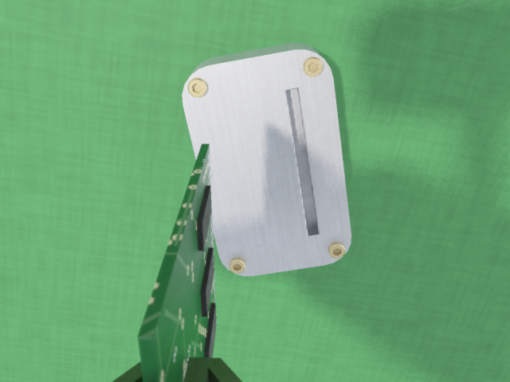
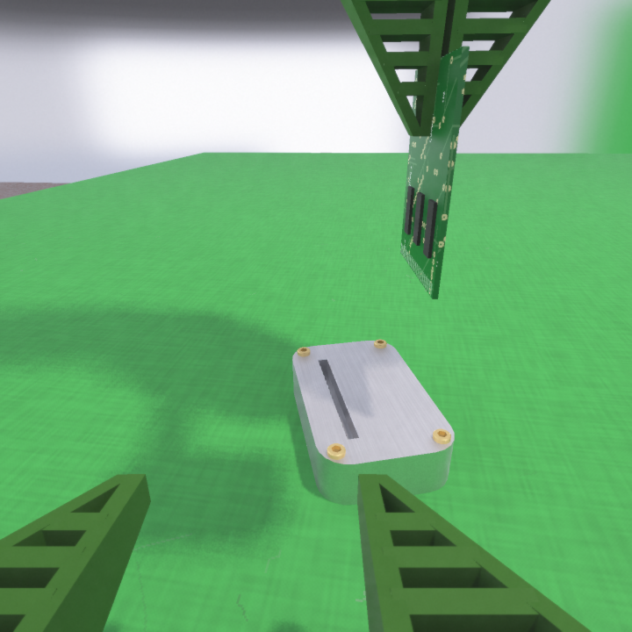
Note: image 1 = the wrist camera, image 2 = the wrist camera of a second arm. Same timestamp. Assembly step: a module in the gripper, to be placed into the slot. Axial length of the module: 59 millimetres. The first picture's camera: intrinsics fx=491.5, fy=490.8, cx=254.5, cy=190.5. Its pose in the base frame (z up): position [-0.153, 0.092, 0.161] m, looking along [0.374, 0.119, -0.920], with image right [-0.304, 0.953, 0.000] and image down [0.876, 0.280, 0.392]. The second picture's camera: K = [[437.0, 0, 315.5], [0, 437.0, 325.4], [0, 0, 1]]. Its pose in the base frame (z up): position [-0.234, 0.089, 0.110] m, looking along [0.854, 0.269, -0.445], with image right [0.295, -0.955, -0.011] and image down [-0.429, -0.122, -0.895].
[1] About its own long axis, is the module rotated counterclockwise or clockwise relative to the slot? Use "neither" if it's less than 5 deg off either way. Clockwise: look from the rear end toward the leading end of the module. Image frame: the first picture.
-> clockwise
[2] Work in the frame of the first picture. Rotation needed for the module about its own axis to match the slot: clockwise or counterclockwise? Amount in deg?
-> counterclockwise, 10 deg
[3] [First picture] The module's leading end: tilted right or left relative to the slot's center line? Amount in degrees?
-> right, 1 deg
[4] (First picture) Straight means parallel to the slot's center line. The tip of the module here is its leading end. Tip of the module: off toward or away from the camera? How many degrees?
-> Toward, 2°
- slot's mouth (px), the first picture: (303, 167)
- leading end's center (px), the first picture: (210, 241)
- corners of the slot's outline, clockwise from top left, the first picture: (285, 90), (298, 88), (319, 234), (308, 236)
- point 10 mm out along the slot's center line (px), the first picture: (306, 178)
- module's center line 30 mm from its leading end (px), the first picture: (193, 330)
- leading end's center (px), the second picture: (416, 272)
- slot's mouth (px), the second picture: (336, 393)
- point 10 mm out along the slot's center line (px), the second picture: (336, 370)
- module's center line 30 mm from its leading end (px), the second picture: (426, 174)
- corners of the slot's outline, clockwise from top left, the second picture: (318, 359), (327, 358), (359, 437), (347, 438)
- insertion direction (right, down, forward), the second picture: [0.01, 0.90, 0.45]
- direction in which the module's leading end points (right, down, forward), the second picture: [0.00, 0.91, 0.42]
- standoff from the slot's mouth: 0.0455 m
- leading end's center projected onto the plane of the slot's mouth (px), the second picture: (404, 390)
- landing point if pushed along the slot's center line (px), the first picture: (222, 170)
